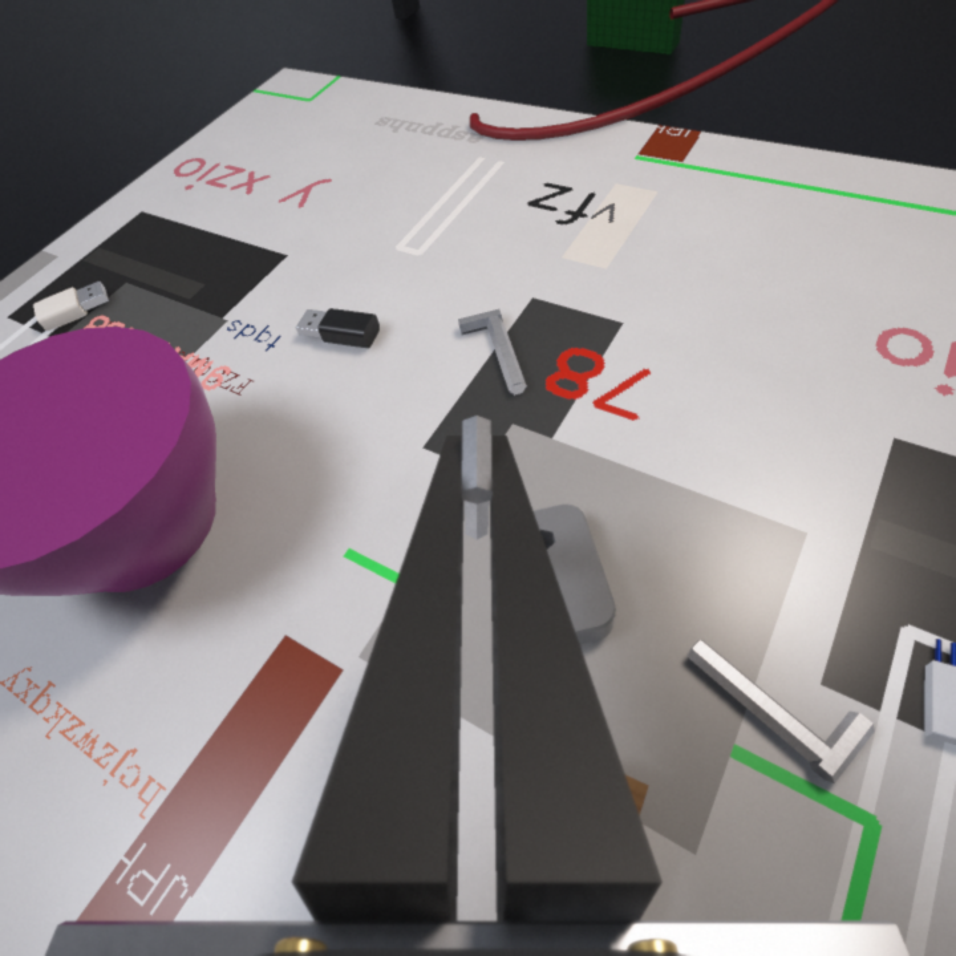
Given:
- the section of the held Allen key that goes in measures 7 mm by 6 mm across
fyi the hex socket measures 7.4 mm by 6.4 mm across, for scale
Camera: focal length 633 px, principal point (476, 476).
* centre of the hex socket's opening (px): (544, 539)
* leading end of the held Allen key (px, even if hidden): (476, 529)
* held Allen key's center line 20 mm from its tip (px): (476, 490)
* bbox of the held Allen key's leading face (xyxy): [467, 520, 486, 538]
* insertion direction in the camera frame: [0.13, 0.56, 0.82]
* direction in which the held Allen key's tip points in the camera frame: [0.00, 0.54, 0.84]
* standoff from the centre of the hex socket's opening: 27.0 mm
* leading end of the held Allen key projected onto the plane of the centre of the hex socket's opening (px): (488, 572)
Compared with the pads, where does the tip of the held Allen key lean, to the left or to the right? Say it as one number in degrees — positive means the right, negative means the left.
0
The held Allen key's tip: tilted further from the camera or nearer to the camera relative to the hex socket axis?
further
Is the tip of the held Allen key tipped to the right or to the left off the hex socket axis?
left
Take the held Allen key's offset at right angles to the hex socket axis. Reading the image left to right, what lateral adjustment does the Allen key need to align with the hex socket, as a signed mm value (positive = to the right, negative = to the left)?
+18.8 mm
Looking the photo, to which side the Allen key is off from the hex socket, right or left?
Left
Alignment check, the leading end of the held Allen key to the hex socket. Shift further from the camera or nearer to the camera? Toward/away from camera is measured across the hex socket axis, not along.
further
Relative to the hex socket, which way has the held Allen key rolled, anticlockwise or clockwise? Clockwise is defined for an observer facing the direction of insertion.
clockwise
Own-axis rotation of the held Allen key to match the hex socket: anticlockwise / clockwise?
anticlockwise
